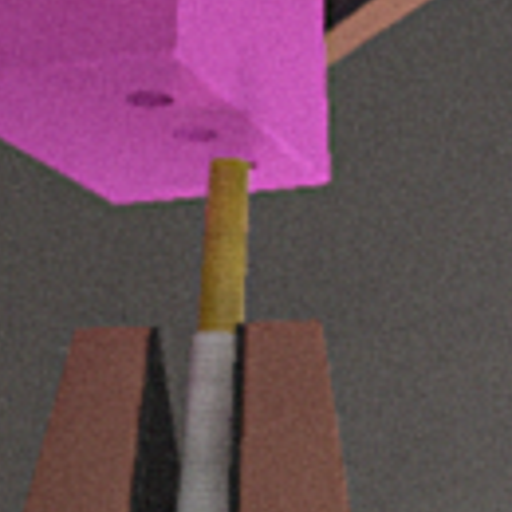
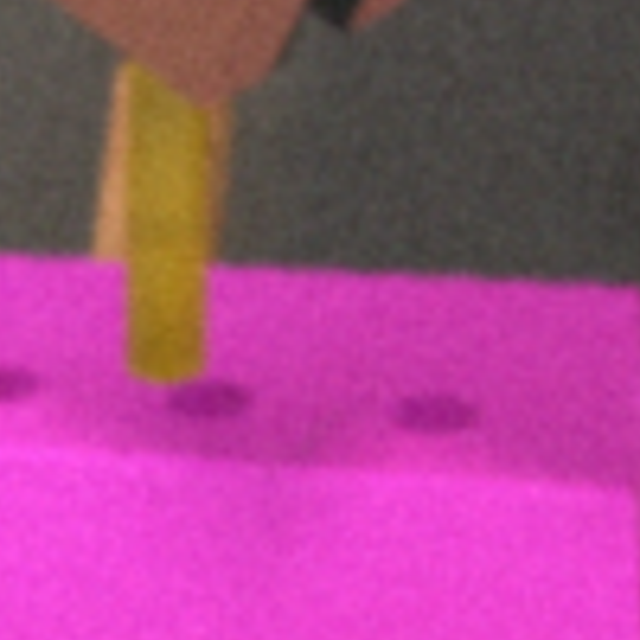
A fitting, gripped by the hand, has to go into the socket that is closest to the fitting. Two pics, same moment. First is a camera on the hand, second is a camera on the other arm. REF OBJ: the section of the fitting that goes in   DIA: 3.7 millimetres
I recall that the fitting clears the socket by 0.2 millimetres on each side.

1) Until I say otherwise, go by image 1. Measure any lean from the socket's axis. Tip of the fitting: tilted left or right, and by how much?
Right by 3°
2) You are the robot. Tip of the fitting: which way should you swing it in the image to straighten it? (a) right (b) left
b
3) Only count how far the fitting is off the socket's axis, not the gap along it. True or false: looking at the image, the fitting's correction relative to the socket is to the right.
False
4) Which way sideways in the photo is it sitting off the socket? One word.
right
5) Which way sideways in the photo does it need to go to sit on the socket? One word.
left
